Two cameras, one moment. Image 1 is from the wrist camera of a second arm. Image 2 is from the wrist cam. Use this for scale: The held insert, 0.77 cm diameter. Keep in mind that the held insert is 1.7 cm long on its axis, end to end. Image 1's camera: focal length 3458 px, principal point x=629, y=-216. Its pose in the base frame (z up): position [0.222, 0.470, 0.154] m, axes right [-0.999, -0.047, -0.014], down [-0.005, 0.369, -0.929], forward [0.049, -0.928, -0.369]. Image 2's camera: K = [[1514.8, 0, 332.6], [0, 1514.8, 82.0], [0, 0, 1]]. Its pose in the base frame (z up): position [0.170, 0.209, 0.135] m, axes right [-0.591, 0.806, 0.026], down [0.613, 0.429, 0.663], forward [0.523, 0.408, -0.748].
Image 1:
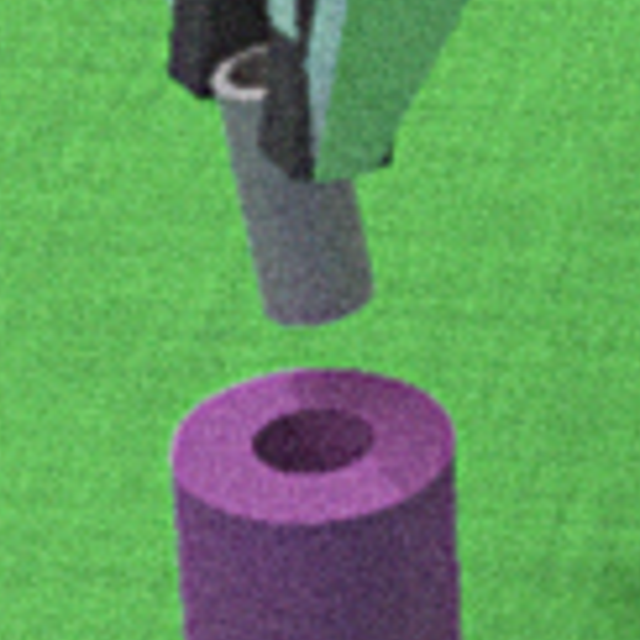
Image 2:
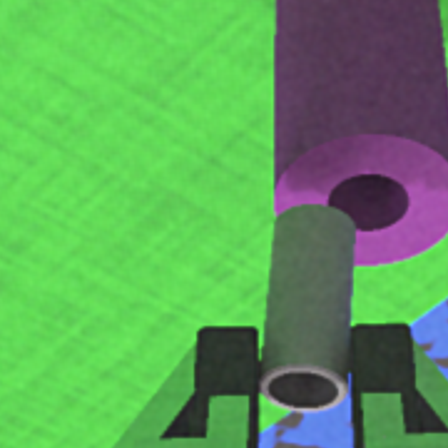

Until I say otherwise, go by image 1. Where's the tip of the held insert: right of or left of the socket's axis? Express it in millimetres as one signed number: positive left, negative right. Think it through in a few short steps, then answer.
Tip at x=319, y=298, socket at x=312, y=441
Gap along the axis ≈ 6.9 mm
Pushed straight in, it lands at x=324, y=387
Its miss has a component of 14.1 px right
Scale that way ≈ 15.19 px/mm
Offset = 14.1 / 15.19 = 0.9 mm
So: -0.9
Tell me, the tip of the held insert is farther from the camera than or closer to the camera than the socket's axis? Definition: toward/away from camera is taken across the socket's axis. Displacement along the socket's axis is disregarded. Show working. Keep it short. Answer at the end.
Image 1: tip at x=319, y=298, socket at x=312, y=441
Image 2: tip at x=314, y=229, socket at x=368, y=203
Let g be the gap along the axis, d the offset away from image 1's camera, and s the offset to the right in image 1
s ≈ 0.9 mm
In image 1 it looks 9.3 mm out along the axis: 0.85 g + 0.53 d = 9.3
In image 2 it looks -5.2 mm across the axis (right is positive): -0.86 d + 0.51 s = -5.2
Solving: g = 6.8 mm, d = 6.6 mm
So: Farther
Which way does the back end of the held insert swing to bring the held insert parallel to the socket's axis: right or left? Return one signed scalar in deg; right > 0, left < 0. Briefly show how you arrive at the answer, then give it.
Tip at x=319, y=298
10 mm back along its center line: x=291, y=165
If it were straight, that would be at x=312, y=163
The difference has a component of 20.5 px left
At about 15.4 px/mm, that's 20.5 / 15.4 = 1.3 mm
Its back end leans asin(1.3 / 10) = 7° that way, so its tip points right
So: 7
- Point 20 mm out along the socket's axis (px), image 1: x=297, y=169
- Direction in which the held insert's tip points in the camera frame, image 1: [0.15, 0.92, 0.36]
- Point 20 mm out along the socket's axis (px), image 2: x=378, y=366
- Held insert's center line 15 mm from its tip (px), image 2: x=304, y=368
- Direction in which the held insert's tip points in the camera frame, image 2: [0.05, -0.74, 0.67]
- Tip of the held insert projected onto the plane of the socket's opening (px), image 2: x=313, y=176
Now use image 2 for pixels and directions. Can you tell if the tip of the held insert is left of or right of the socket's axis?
Left
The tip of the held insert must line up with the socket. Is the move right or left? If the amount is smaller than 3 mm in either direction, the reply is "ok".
Right
